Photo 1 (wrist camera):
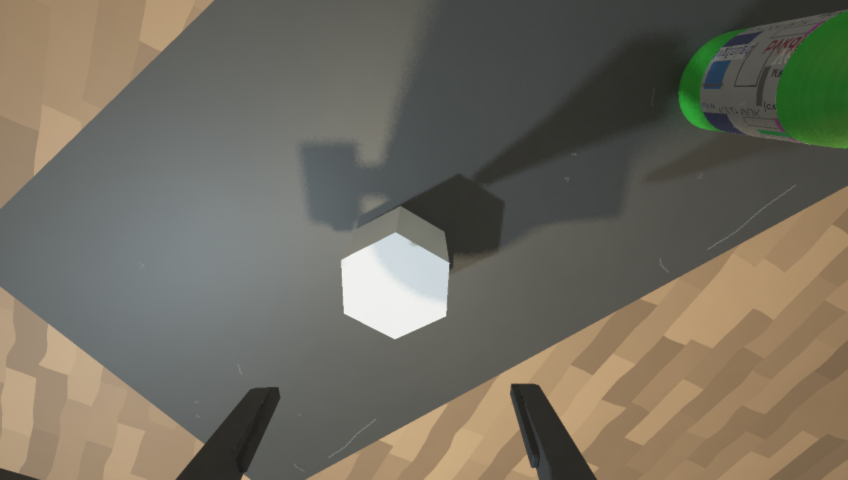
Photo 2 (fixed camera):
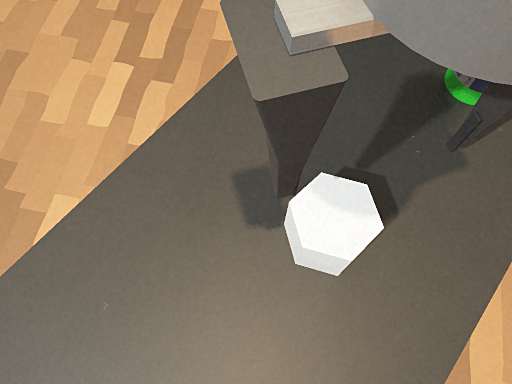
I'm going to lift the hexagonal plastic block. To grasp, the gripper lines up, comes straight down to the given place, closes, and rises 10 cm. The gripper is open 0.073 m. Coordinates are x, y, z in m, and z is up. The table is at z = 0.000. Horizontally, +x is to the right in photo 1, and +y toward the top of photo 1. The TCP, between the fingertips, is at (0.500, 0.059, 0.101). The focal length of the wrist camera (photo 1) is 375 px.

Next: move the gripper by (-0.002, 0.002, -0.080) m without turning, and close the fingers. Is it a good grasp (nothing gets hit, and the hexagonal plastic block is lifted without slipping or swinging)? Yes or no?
Yes
